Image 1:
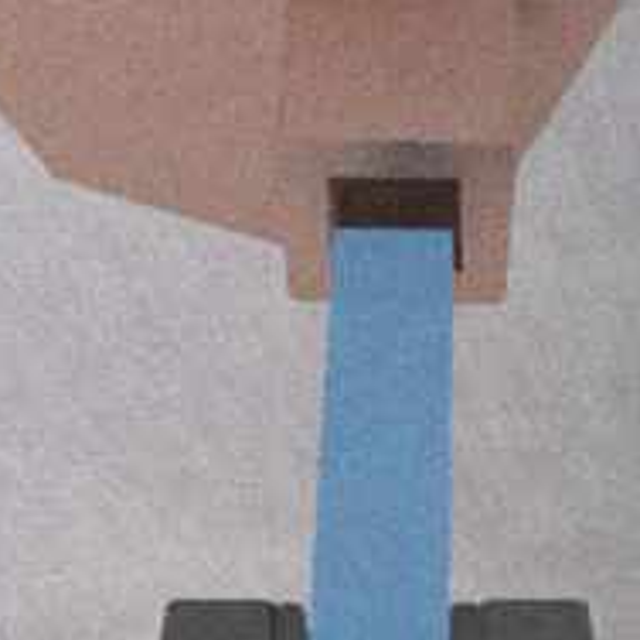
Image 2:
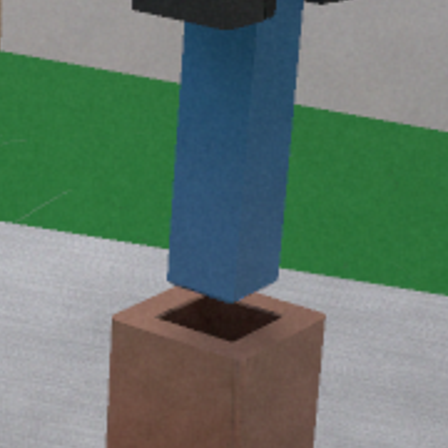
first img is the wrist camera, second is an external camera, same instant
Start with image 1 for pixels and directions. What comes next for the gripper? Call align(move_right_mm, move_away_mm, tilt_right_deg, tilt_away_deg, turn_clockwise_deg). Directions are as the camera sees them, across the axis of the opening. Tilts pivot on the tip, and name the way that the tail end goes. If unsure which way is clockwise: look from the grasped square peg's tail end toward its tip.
align(0.0, -0.1, 0, -1, 0)
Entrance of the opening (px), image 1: [395, 227]
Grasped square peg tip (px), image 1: [394, 264]
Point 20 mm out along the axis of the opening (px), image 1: [389, 420]
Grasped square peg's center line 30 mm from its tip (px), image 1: [383, 579]
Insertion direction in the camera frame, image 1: [0.02, -0.85, 0.52]
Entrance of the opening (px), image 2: [219, 316]
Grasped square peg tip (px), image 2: [222, 285]
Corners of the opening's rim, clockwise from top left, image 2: [156, 317], [208, 292], [282, 315], [232, 341]
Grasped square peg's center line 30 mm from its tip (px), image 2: [241, 40]
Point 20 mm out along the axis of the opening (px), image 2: [230, 158]
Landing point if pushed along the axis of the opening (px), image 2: [220, 316]
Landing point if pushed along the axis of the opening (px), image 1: [395, 228]
